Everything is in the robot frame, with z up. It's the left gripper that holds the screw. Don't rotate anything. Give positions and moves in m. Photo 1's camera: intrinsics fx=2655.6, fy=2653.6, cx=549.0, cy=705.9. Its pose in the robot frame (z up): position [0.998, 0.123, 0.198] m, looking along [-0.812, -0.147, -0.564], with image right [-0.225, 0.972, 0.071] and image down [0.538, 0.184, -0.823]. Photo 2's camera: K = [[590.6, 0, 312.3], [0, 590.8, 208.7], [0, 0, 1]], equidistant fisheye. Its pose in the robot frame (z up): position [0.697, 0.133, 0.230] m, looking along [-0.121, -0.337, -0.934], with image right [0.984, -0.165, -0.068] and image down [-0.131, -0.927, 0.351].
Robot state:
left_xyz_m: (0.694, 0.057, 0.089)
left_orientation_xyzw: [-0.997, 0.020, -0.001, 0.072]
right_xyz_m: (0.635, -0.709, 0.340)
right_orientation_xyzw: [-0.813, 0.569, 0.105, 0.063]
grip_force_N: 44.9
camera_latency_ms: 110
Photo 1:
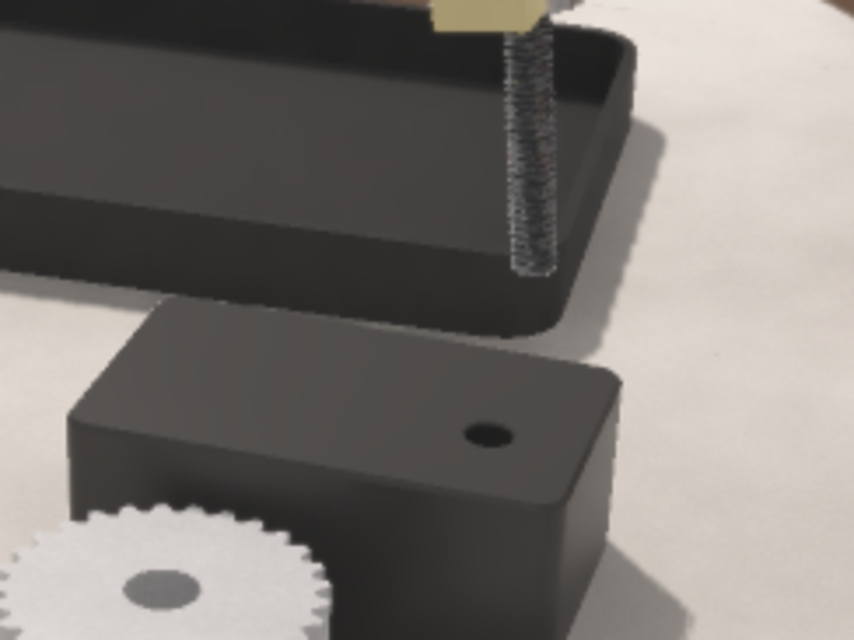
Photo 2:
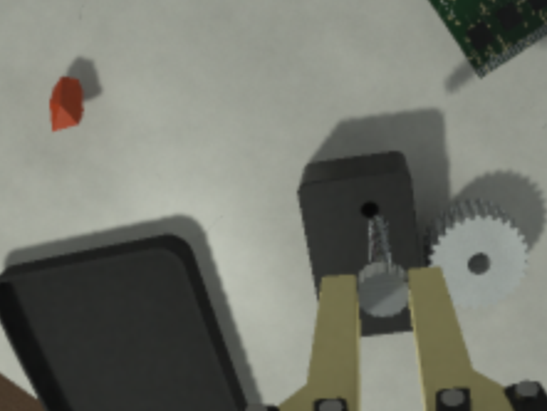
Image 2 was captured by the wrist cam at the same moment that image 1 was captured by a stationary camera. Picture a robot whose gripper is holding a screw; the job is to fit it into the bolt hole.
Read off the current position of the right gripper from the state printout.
(0.635, -0.709, 0.340)
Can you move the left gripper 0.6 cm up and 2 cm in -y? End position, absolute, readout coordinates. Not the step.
(0.694, 0.037, 0.095)
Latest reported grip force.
44.9 N
